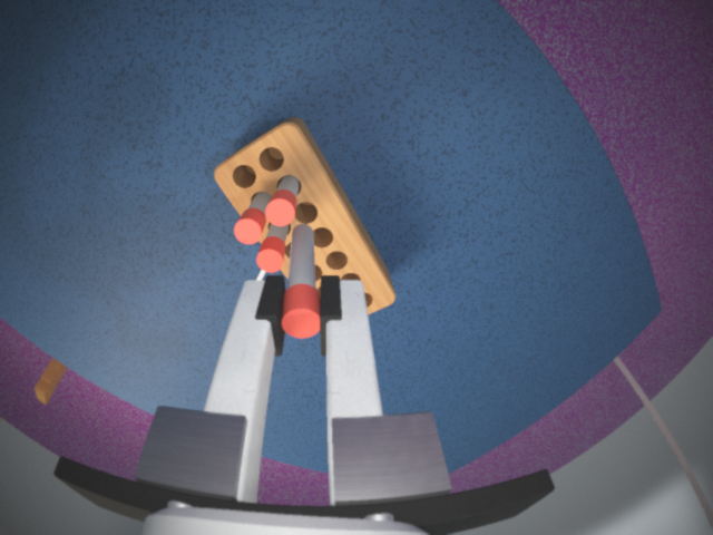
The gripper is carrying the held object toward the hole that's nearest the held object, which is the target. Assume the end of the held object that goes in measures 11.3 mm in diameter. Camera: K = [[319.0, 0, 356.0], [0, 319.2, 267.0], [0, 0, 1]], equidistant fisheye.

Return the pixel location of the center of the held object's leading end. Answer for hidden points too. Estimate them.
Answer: (302, 232)
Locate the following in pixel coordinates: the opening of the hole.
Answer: (305, 213)
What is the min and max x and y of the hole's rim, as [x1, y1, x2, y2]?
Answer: [294, 202, 317, 223]
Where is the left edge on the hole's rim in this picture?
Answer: (294, 211)
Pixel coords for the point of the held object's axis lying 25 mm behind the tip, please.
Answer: (302, 256)
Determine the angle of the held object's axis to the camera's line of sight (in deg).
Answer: 26
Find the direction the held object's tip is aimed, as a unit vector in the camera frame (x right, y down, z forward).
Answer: [-0.13, -0.53, 0.84]
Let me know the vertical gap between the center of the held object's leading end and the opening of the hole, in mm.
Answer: 24.6
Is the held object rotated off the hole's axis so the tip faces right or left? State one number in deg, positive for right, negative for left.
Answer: -3
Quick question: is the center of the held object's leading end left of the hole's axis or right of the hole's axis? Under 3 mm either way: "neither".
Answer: neither
